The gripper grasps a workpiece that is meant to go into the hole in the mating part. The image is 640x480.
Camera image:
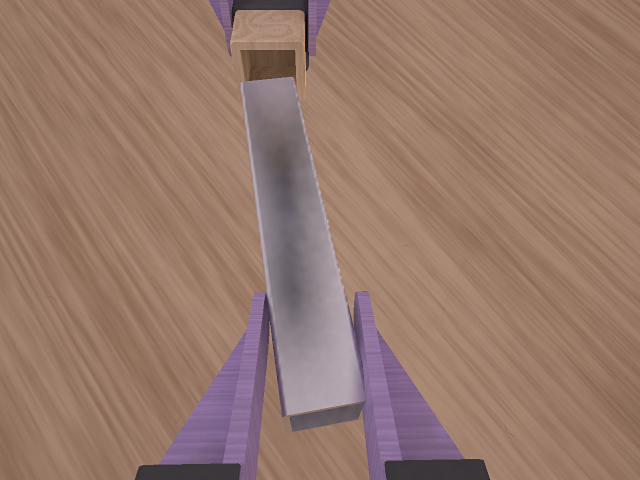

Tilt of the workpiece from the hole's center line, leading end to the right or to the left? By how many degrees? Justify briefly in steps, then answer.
Leading end at (269, 101)
50 mm back along its center line: (287, 203)
If it were straight, that would be at (261, 205)
The difference has a component of 25.4 px to the right
At about 3.17 px/mm, that's 25.4 / 3.17 = 8.0 mm
Its back end leans asin(8.0 / 50) = 9° that way, so its leading end points to the left
Answer: 9° left
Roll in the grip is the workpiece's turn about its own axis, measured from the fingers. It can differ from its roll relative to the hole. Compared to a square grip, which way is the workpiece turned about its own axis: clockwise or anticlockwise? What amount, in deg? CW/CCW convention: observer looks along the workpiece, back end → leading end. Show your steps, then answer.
Across its leading end, its midline runs from (242, 104) to (295, 99)
Square in the fingers, that would run from (242, 104) to (295, 99)
So it's rolled about 0°
Answer: 0°
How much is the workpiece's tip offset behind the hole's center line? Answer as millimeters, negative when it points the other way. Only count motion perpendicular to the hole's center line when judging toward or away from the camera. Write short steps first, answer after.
Leading end at (269, 101), hole at (269, 73)
Gap along the axis ≈ 12.7 mm
Pushed straight in, it lands at (270, 81)
Its miss has a component of 7.1 px away from the viewer
Scale that way ≈ 2.18 px/mm
Offset = 7.1 / 2.18 = 3.3 mm
Answer: 3.3
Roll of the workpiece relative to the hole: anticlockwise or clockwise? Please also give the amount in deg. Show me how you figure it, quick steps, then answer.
Across its leading end, its midline runs from (242, 104) to (295, 99)
Matched to the hole, that would run from (242, 104) to (295, 99)
So it's rolled about 0°
Answer: 0°
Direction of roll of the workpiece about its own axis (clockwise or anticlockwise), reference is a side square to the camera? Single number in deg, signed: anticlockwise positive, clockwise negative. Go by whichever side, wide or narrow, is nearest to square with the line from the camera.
-4
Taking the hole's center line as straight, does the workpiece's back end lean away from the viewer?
no
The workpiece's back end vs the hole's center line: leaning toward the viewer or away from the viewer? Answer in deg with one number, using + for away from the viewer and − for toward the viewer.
-2
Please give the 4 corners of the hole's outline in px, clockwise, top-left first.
(240, 49), (295, 49), (296, 95), (247, 95)
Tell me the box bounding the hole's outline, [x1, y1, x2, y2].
[240, 49, 296, 95]
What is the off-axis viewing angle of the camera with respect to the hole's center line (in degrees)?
36
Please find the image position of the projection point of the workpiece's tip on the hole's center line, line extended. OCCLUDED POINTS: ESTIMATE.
(268, 94)
